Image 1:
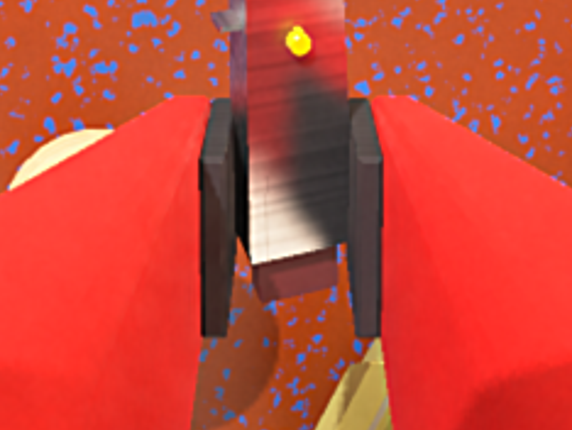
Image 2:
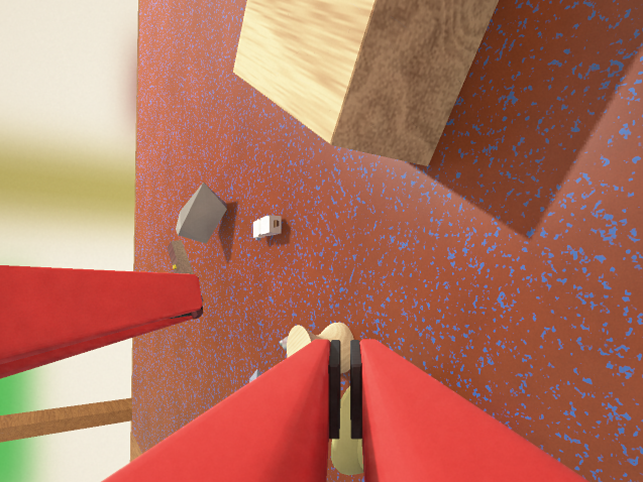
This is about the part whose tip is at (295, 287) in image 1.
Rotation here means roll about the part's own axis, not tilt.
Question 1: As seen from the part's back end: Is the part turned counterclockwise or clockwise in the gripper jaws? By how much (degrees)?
Counterclockwise, 18°

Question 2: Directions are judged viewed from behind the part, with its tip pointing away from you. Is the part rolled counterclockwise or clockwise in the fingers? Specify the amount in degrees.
Counterclockwise, 18°

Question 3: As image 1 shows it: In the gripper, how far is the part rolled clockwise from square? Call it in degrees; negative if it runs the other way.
-18
